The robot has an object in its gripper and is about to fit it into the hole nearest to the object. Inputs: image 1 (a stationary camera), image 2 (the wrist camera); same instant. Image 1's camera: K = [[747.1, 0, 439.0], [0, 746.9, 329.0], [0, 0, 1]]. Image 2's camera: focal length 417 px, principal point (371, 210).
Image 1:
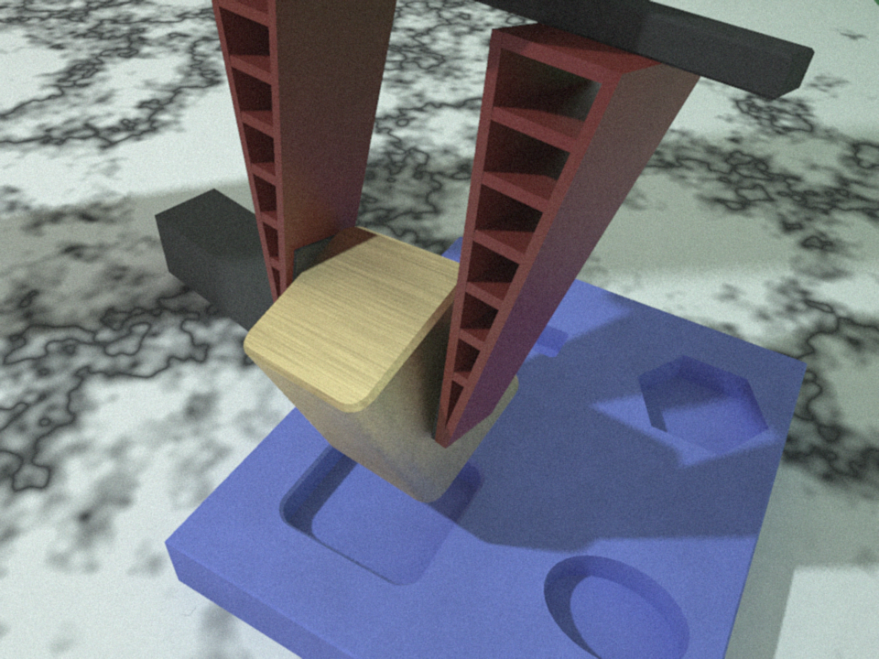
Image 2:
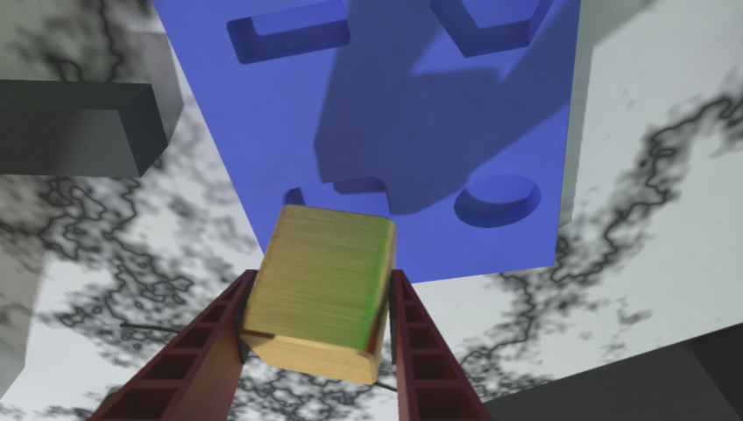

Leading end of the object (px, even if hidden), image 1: (422, 411)
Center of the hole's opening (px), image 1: (384, 490)
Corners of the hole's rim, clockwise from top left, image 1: (363, 409), (488, 470), (410, 590), (273, 513)
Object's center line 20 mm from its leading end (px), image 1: (393, 370)
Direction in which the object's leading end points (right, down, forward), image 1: [0.32, 0.58, 0.75]
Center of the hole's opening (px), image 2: (342, 224)
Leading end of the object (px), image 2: (343, 238)
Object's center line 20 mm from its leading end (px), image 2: (330, 287)
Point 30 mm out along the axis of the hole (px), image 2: (337, 273)
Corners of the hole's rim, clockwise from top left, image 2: (280, 191), (382, 175), (397, 254), (307, 266)
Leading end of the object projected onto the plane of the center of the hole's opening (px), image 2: (346, 201)
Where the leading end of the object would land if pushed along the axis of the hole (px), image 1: (419, 468)

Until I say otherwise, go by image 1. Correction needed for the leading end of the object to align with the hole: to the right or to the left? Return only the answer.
Left

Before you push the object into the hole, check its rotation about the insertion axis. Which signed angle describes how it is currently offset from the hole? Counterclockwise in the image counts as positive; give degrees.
-10°

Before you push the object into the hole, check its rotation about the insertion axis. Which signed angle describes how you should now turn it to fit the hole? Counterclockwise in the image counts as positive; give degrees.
+10°

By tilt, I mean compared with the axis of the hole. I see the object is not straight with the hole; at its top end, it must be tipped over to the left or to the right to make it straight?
It must be tipped to the right.

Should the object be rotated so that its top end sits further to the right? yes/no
yes

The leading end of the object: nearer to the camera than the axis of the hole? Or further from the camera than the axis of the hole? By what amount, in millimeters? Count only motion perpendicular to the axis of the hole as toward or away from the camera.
7.8 mm further

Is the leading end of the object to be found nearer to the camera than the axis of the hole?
No

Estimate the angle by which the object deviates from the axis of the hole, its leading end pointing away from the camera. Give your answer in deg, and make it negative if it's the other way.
9

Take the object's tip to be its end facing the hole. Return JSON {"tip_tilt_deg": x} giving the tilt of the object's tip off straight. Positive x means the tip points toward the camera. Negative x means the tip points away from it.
{"tip_tilt_deg": -9}
